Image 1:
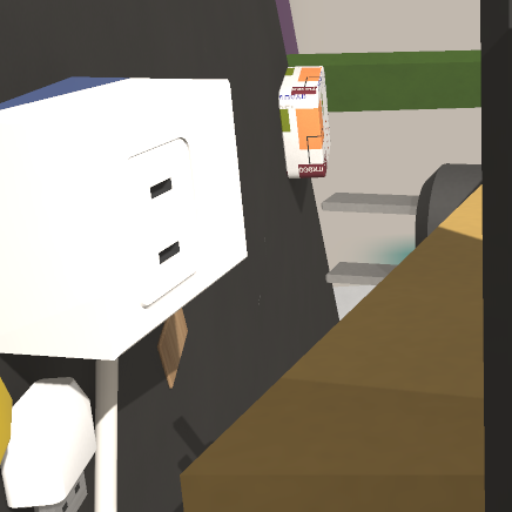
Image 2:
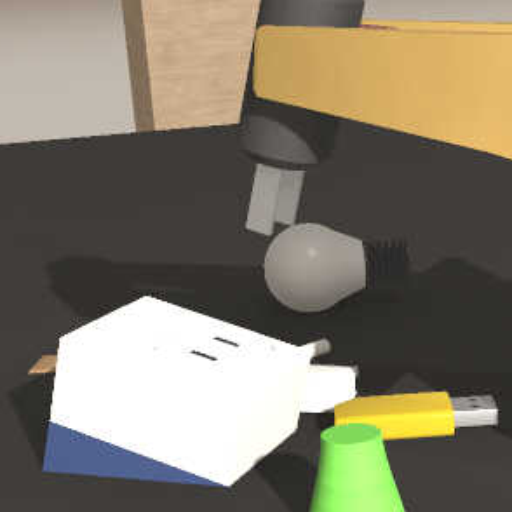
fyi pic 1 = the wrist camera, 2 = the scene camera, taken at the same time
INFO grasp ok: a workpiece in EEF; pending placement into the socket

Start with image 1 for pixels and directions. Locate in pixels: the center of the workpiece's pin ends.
(329, 236)

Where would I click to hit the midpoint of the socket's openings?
(165, 220)

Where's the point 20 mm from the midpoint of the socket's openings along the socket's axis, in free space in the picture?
(265, 224)

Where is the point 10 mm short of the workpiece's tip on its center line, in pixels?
(385, 239)

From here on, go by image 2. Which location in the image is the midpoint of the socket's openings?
(215, 348)

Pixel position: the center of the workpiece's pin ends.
(269, 227)

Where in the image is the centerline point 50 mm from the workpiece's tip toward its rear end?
(309, 20)

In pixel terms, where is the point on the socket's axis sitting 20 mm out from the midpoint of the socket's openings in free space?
(228, 275)

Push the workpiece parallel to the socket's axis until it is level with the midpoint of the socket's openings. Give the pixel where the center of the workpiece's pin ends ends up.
(245, 361)

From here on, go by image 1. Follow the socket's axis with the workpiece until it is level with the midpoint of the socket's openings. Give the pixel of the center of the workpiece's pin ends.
(136, 228)

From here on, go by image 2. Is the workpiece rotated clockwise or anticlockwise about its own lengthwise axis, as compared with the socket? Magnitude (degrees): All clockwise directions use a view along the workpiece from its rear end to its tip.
Clockwise, 1°

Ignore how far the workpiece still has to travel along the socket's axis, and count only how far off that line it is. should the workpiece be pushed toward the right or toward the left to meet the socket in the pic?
toward the left

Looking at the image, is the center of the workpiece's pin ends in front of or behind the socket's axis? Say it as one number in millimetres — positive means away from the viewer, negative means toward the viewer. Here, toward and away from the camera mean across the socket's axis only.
-4.9

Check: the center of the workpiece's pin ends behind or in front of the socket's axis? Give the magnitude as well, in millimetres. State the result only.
In front, 4.9 mm
